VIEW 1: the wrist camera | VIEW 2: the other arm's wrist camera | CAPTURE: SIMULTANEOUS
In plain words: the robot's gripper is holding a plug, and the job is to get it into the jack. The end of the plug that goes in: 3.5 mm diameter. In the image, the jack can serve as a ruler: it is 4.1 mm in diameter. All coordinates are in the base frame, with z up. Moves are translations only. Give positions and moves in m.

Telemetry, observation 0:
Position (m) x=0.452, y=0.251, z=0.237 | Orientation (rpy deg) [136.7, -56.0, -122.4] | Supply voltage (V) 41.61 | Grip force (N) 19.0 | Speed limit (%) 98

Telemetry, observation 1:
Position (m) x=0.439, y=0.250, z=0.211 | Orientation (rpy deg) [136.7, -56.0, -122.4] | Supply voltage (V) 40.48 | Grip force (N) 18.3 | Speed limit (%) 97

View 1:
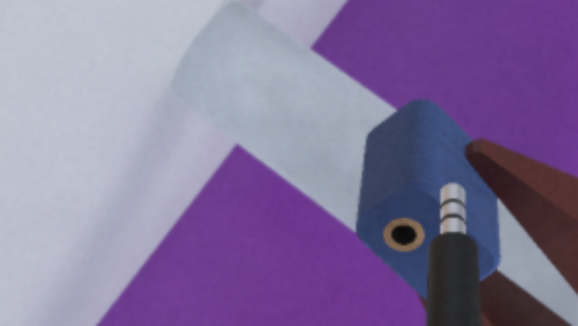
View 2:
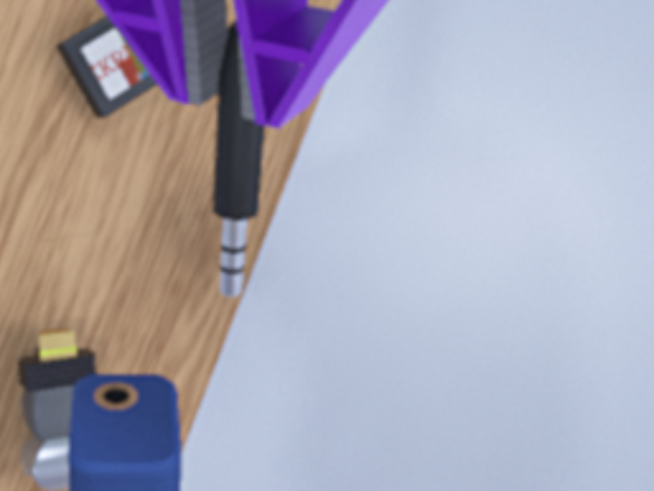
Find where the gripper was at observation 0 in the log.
x=0.452, y=0.251, z=0.237
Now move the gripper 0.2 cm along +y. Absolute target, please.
x=0.439, y=0.252, z=0.211
